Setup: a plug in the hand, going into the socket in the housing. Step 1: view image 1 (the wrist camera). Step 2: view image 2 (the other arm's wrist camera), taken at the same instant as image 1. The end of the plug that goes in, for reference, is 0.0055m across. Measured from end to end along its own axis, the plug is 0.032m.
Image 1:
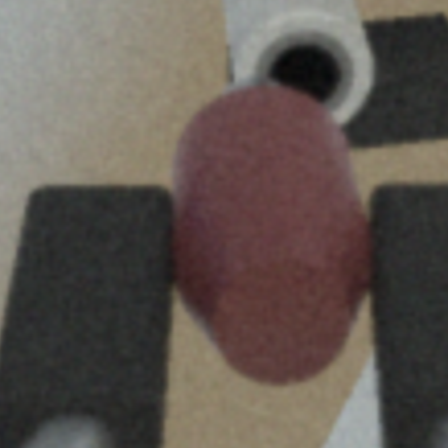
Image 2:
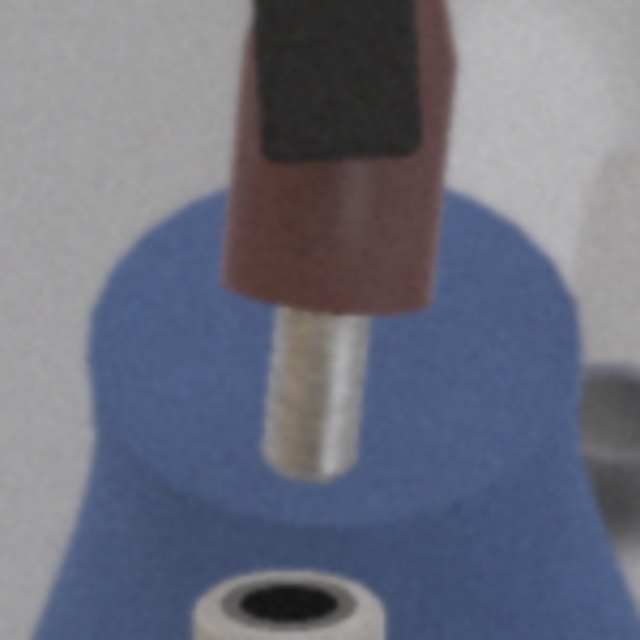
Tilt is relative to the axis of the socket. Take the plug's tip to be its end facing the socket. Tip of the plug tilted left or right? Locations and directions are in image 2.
Left
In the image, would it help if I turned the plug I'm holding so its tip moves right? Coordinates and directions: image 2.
Yes
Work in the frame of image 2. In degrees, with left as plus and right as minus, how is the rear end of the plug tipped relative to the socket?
-6°
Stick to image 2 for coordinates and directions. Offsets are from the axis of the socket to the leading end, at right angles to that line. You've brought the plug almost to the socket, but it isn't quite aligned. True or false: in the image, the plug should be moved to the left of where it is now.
True
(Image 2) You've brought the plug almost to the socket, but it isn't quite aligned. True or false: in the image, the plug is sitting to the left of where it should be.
False
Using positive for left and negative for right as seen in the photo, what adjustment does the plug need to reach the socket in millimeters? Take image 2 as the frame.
+1 mm
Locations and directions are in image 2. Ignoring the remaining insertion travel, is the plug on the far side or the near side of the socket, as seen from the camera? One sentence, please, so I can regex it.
It is on the far side.
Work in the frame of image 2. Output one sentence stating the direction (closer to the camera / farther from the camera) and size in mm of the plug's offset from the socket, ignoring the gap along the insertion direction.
The plug is 4 mm farther from the camera.
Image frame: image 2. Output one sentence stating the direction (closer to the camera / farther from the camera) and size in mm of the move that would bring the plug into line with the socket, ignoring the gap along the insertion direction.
Move it 4 mm closer to the camera.
